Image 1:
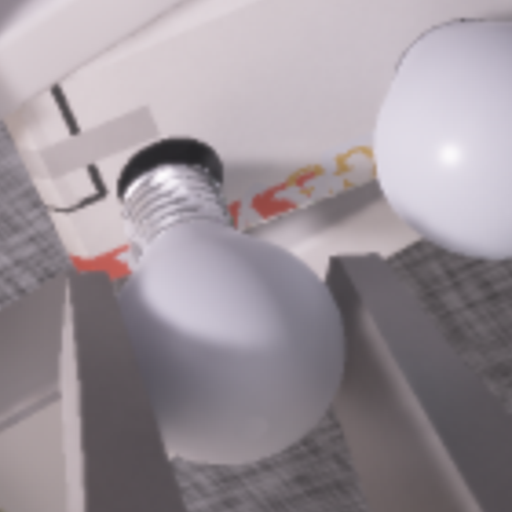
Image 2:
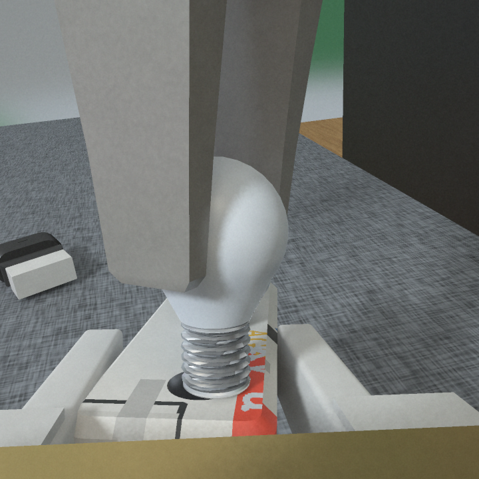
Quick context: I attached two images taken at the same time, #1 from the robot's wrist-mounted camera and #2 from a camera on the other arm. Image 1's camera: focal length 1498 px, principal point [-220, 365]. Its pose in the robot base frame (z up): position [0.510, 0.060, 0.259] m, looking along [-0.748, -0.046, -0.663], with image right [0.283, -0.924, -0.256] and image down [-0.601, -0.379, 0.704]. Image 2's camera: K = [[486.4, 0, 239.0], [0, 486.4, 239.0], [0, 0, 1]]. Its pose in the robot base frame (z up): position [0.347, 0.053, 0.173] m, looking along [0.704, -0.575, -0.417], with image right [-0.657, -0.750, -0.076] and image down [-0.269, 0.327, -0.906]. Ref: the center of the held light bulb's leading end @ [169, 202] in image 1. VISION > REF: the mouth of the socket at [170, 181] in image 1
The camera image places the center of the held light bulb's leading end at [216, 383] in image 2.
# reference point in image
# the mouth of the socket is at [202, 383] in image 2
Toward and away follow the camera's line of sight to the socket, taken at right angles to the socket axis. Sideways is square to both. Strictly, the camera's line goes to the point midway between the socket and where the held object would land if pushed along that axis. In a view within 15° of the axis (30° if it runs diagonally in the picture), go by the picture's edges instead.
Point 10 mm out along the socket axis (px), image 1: [188, 232]
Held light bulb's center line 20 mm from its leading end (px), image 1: [207, 309]
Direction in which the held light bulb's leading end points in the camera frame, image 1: [-0.01, -0.66, 0.75]
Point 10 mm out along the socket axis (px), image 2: [201, 328]
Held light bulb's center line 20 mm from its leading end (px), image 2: [214, 270]
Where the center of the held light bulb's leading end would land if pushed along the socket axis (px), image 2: [216, 386]
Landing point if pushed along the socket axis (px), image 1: [169, 200]
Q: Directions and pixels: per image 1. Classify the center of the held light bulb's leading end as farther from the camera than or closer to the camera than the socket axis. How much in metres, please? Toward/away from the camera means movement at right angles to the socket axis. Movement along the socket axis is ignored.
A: 0.0026 m farther
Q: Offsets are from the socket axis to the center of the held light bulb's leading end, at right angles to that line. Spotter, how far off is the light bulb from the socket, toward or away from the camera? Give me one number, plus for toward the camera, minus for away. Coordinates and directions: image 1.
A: -2.6 mm
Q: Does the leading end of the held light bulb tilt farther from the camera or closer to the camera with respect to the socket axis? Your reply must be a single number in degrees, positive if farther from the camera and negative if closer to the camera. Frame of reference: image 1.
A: 0
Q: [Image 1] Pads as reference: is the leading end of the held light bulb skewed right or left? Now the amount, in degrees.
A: 0°
